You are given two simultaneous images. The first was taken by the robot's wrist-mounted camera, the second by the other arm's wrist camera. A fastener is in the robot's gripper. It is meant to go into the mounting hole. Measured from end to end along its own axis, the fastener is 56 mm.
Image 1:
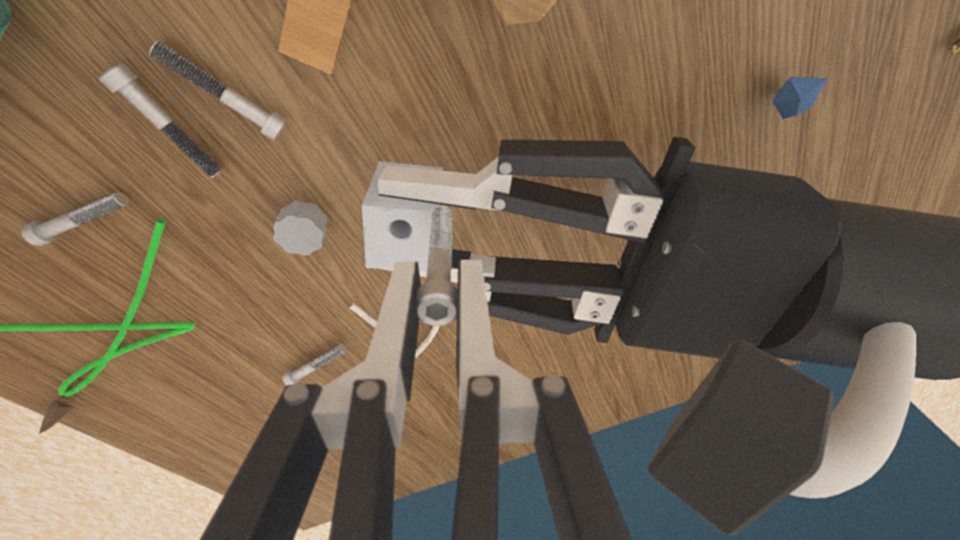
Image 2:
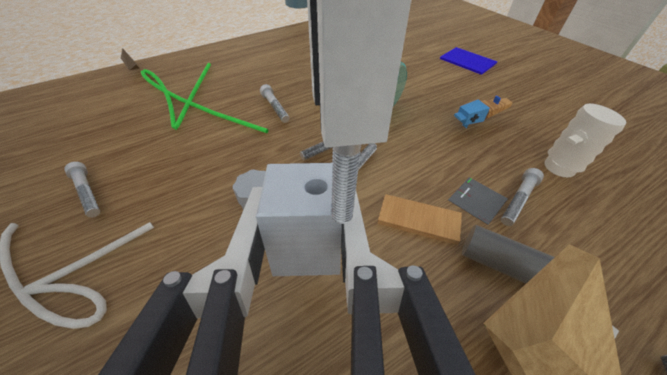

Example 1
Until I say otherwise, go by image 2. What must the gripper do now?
Move the fastener 9 mm to the left and 16 mm away from the viewer. Then push it straight in.
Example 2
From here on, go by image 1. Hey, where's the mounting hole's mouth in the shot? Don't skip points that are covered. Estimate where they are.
(400,230)
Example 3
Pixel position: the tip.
(442,214)
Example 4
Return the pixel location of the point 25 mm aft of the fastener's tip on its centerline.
(440,249)
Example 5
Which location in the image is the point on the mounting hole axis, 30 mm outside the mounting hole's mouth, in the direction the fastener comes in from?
(389,277)
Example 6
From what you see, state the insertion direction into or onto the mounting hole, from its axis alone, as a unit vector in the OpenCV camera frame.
[-0.03, -0.62, 0.79]
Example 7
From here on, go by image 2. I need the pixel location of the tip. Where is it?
(341,215)
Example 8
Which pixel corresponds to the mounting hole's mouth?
(316,185)
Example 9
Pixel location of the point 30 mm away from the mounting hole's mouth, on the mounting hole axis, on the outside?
(312,117)
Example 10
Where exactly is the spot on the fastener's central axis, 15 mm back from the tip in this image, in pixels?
(344,184)
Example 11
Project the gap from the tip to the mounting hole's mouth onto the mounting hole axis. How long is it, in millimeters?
0 mm
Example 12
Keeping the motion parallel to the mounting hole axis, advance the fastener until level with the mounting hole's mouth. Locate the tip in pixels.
(341,216)
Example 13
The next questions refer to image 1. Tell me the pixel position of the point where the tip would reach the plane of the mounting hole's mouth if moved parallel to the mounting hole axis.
(442,213)
